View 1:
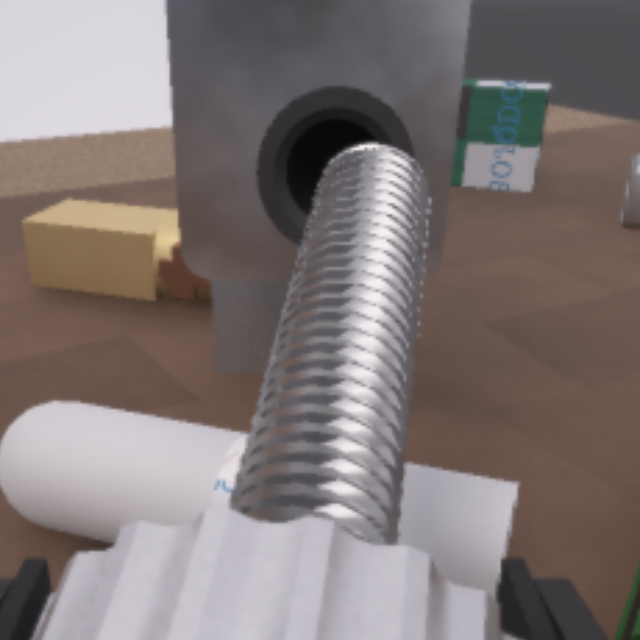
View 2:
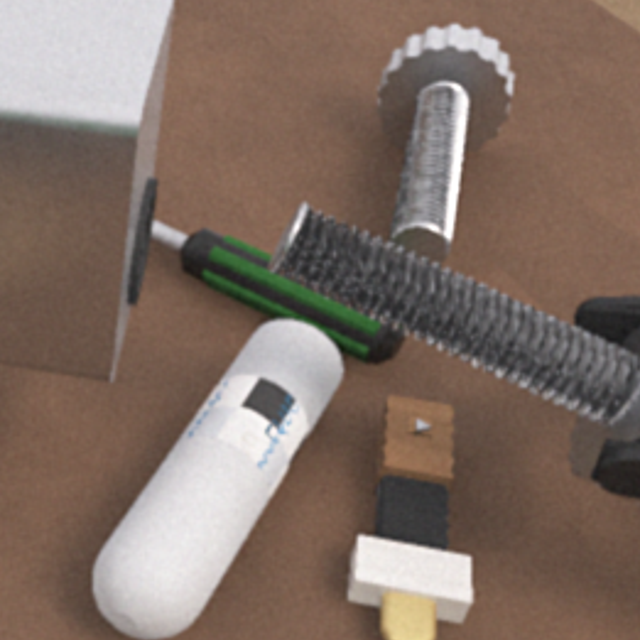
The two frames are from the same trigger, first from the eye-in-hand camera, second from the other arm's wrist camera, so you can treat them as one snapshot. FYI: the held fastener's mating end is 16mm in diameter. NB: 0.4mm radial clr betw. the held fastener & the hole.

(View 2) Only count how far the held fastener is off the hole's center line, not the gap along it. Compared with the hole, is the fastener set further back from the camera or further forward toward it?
Further back
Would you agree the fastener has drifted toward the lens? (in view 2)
No
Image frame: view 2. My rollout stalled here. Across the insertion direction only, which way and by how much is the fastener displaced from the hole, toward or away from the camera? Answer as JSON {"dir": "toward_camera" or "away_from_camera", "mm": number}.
{"dir": "away_from_camera", "mm": 2}
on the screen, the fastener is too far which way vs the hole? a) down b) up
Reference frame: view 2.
b
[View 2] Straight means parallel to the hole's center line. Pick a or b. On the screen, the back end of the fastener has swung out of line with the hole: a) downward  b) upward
a
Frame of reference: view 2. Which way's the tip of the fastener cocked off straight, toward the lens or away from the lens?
Toward
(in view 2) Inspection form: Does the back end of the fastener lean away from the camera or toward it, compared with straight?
The back end leans 3° away from the camera.
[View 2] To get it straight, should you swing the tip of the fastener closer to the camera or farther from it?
farther
